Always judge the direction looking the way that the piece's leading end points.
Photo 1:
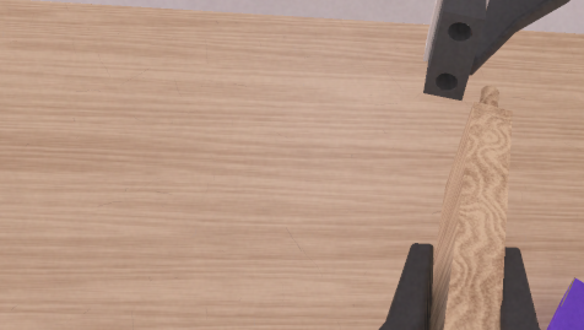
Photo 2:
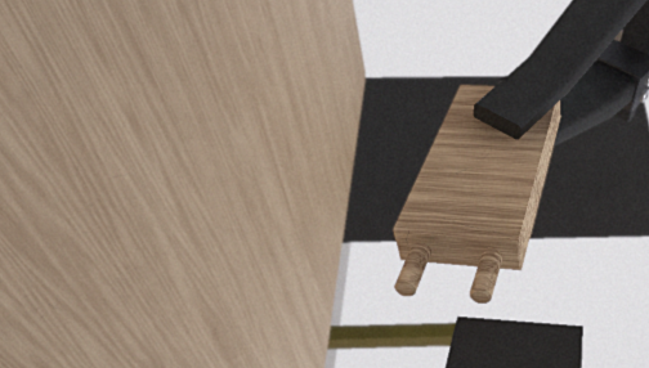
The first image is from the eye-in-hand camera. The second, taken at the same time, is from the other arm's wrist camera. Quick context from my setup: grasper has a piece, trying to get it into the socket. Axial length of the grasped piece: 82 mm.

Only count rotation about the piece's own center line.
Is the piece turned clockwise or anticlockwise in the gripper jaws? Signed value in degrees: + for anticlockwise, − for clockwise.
-13
